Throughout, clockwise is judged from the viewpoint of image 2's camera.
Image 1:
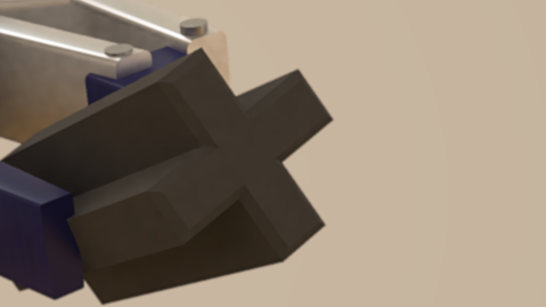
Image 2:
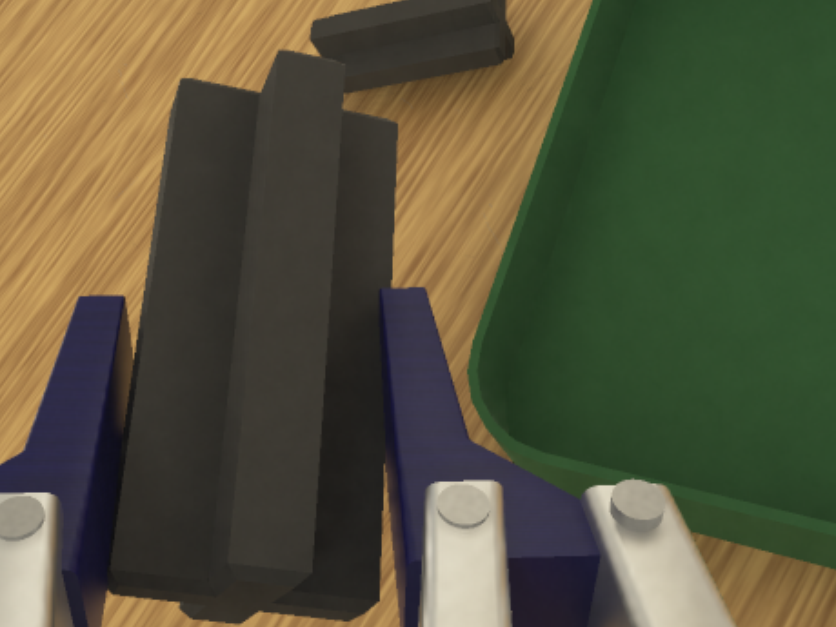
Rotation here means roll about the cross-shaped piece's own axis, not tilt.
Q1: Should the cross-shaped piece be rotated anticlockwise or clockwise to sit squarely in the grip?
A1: anticlockwise
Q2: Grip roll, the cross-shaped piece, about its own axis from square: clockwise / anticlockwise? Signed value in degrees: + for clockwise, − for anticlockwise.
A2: 16
